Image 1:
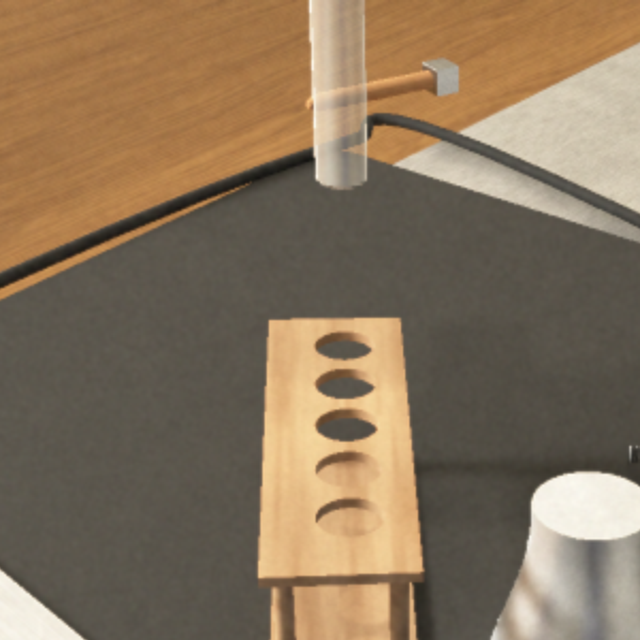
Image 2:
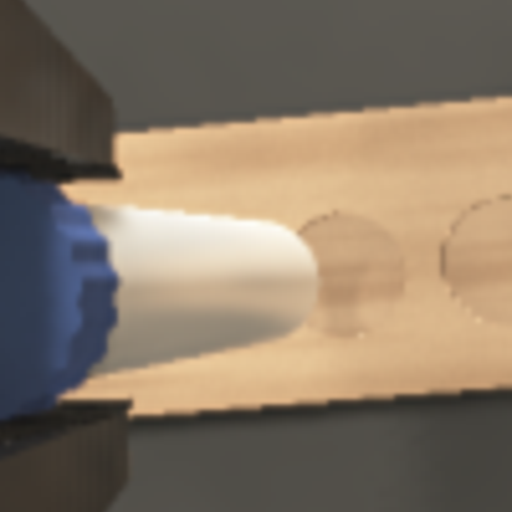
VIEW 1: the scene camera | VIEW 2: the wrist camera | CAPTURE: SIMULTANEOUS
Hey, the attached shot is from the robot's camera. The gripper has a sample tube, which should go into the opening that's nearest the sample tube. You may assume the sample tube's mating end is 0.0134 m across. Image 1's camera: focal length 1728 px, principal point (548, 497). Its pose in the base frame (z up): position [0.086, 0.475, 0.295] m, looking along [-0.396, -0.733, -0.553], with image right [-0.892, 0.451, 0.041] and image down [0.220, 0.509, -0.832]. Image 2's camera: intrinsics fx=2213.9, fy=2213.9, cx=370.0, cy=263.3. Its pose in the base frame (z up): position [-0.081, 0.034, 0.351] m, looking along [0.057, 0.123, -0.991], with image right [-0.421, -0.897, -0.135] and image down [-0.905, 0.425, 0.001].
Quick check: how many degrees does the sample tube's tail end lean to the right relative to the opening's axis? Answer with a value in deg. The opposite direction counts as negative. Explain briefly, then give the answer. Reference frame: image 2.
Tip at (260, 283)
50 mm back along its center line: (155, 287)
If it were straight, that would be at (154, 288)
The difference has a component of 0.4 px to the right
At about 11.19 px/mm, that's 0.4 / 11.19 = 0.0 mm
Its tail end leans asin(0.0 / 50) = 0° that way
So: 0
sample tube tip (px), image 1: (341, 180)
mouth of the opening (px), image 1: (345, 383)
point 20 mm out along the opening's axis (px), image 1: (344, 320)
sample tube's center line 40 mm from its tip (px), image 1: (337, 30)
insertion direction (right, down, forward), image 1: [-0.04, 0.83, 0.55]
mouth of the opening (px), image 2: (343, 275)
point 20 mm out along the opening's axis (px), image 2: (320, 276)
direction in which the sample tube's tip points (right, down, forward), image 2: [0.13, 0.00, 0.99]
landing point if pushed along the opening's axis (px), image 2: (342, 278)
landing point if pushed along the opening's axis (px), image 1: (347, 383)

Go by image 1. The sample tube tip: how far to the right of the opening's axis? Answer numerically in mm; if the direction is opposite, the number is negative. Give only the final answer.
0.4
